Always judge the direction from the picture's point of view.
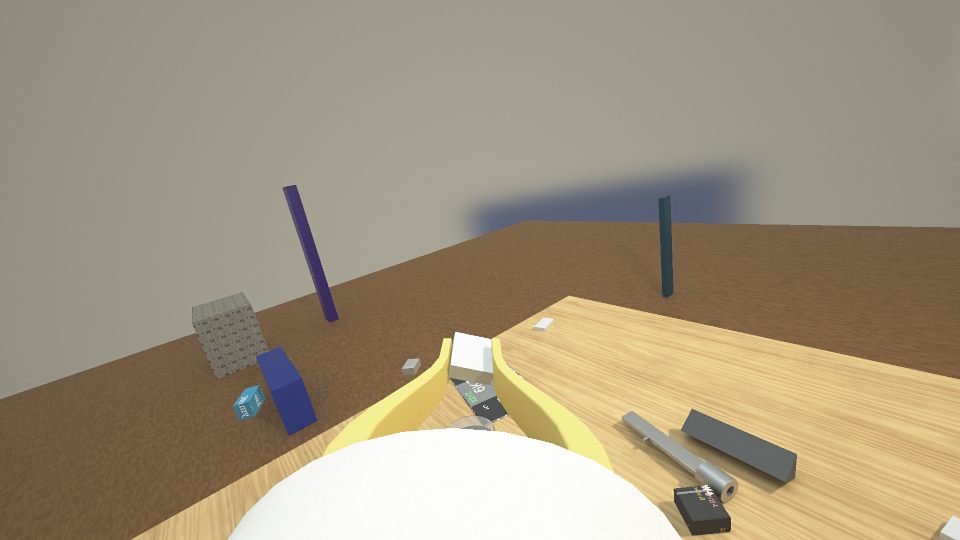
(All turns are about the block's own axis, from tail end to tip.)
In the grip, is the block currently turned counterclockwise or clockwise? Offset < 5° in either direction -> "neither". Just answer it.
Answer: clockwise
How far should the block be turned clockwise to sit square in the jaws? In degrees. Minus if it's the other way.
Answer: -13
